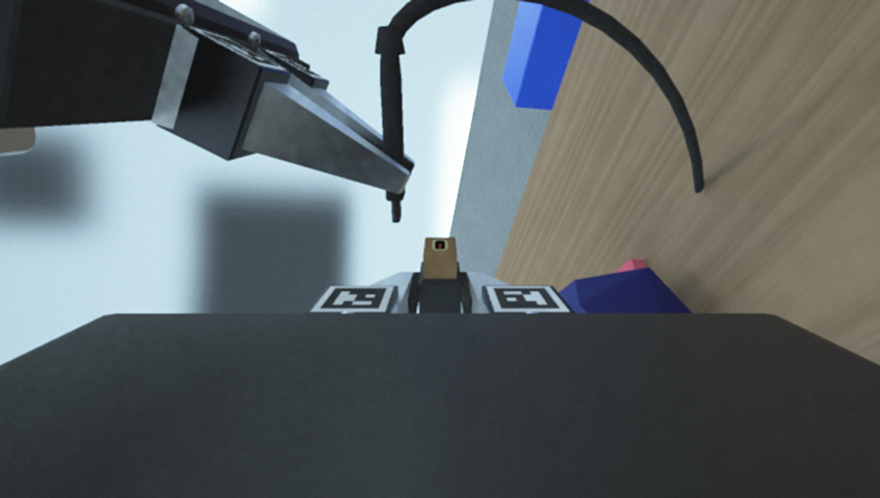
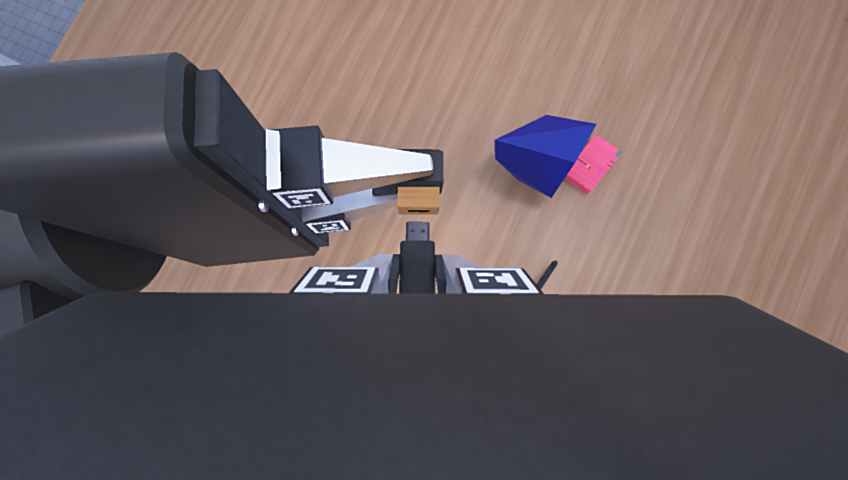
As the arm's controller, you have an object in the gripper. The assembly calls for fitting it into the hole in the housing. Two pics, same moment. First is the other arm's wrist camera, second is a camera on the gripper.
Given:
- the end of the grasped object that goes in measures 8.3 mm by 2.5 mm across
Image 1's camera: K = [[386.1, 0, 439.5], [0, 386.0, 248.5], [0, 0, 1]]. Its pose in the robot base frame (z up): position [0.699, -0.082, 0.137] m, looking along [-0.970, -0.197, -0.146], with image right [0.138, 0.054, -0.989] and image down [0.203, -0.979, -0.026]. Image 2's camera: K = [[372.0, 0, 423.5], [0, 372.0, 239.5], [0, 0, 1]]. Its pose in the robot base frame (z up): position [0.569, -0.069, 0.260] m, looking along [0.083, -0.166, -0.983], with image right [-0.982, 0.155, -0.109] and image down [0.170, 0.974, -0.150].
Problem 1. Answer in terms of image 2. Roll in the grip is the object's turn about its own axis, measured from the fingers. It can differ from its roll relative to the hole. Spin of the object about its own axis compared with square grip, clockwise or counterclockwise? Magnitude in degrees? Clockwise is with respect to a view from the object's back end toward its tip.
1 degree counterclockwise
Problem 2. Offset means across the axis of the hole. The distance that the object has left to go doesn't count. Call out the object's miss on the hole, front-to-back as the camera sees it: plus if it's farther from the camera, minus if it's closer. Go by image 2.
-13 mm
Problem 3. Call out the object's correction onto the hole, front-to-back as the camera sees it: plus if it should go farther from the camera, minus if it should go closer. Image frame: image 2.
+13 mm
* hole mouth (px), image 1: (440, 244)
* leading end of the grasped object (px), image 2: (417, 222)
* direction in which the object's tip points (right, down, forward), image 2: [0.00, -0.97, 0.23]
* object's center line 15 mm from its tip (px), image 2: (417, 264)
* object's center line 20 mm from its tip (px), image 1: (394, 153)
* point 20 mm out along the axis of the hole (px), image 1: (440, 181)
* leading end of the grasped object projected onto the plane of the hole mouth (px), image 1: (397, 245)
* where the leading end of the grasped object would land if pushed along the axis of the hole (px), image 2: (417, 199)
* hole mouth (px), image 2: (418, 211)
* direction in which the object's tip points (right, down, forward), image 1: [0.00, 0.94, 0.35]
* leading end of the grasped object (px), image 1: (396, 219)
